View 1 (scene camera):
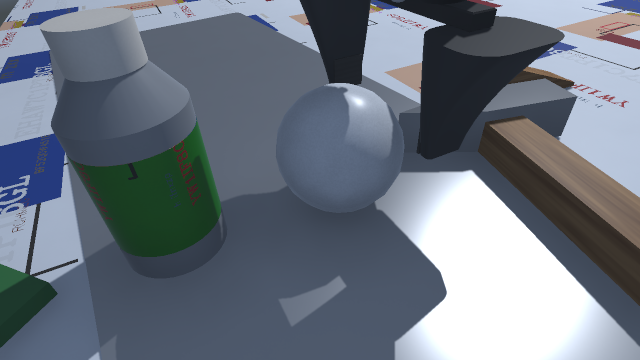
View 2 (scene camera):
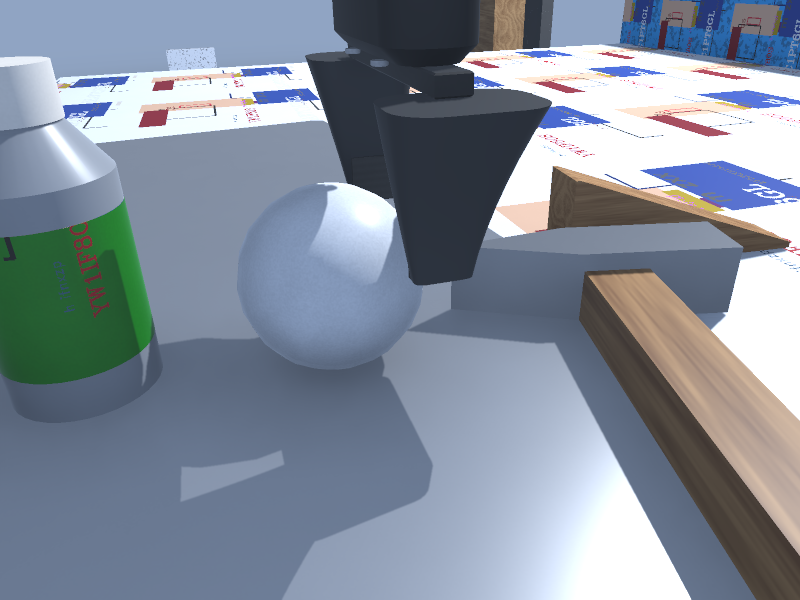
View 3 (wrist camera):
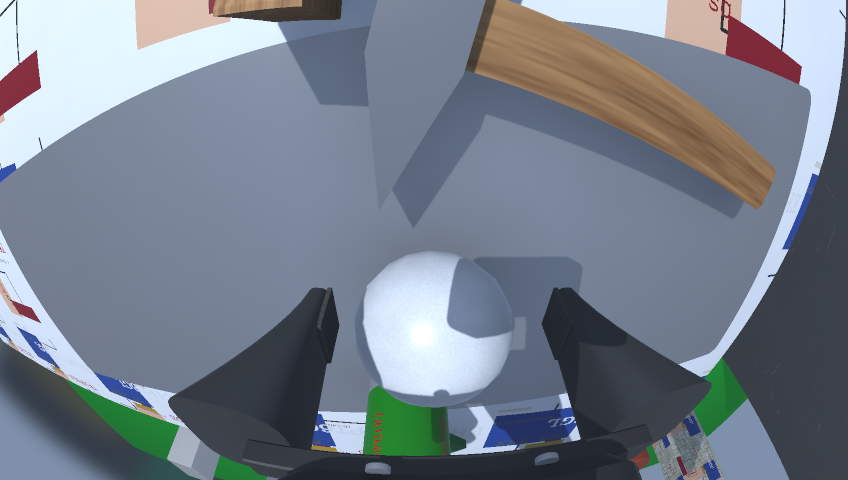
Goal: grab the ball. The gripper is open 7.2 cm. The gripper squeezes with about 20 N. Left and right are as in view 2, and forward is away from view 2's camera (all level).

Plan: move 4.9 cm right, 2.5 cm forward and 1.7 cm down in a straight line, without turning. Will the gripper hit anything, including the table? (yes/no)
no
